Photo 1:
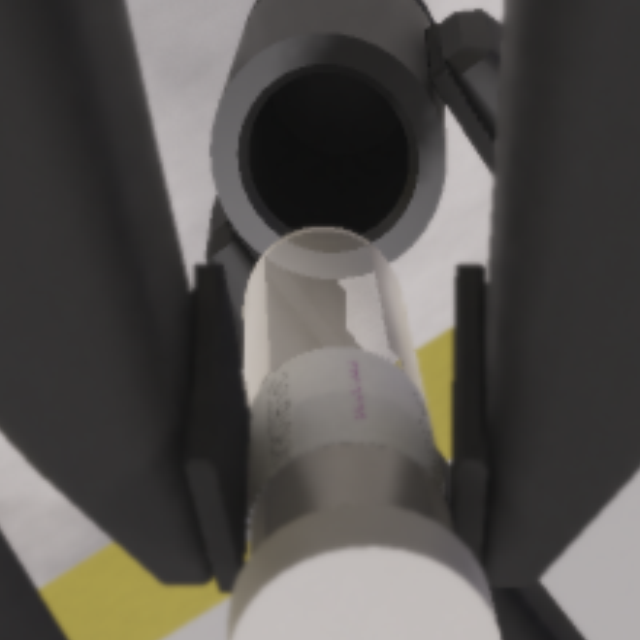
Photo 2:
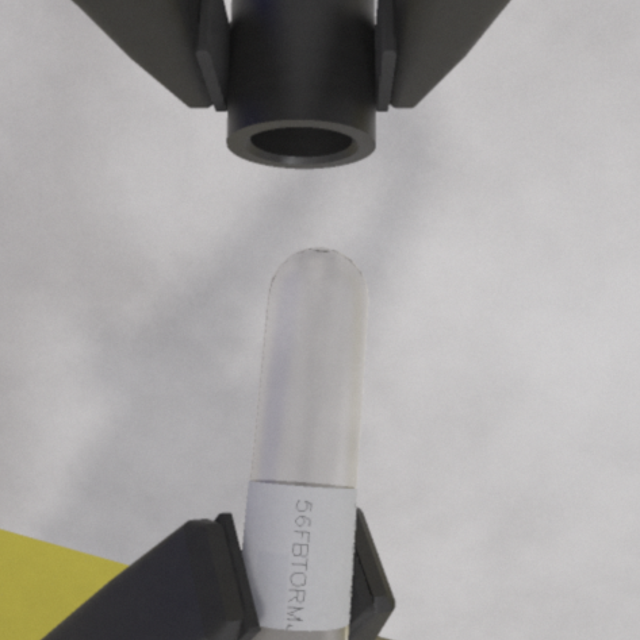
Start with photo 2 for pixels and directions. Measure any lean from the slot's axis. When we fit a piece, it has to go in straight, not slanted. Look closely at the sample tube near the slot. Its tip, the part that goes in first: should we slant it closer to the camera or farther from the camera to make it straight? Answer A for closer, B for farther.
A
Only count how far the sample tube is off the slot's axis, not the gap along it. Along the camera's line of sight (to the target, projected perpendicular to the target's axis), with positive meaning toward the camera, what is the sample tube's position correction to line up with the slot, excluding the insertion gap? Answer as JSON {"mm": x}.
{"mm": -5.2}
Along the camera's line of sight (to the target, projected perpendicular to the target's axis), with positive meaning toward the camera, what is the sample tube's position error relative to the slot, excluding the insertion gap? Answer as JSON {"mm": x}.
{"mm": 5.2}
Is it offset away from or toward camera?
Toward
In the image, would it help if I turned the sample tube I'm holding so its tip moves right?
No
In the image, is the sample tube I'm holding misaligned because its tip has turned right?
Yes
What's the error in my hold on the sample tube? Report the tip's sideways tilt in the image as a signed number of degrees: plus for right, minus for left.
4.2°
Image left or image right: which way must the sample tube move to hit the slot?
Image left
